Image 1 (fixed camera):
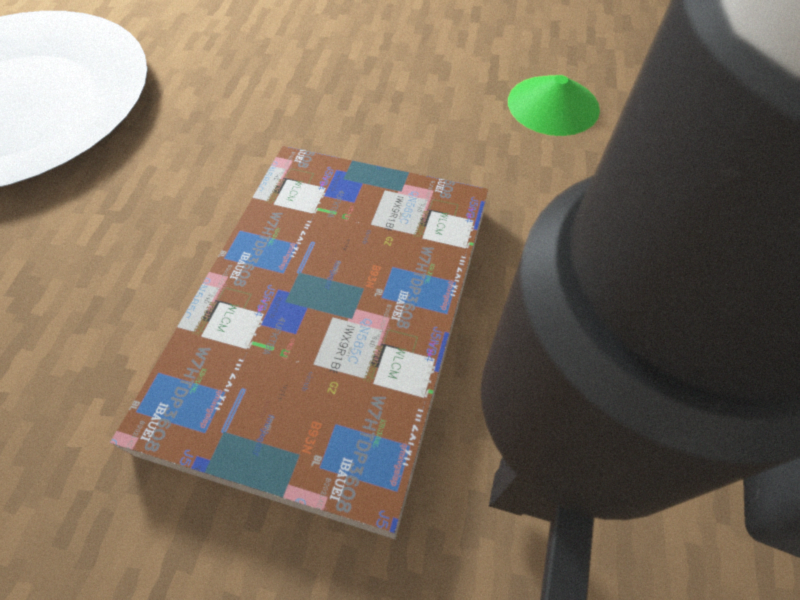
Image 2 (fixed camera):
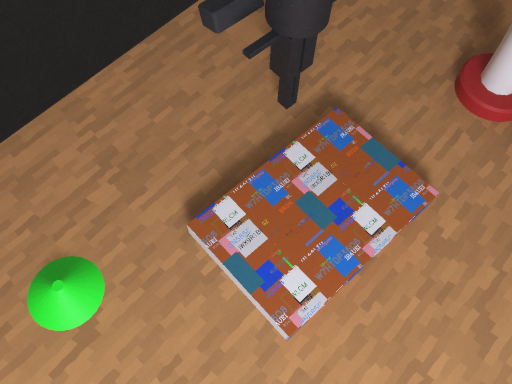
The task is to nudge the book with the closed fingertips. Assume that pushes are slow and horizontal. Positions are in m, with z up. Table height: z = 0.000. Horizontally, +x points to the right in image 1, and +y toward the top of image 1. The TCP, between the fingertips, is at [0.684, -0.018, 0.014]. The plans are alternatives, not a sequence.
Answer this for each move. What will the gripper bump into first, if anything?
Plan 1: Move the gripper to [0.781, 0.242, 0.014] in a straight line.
Nothing
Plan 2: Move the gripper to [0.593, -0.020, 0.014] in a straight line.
The book
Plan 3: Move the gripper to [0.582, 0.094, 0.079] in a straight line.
Nothing
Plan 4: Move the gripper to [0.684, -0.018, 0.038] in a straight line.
Nothing
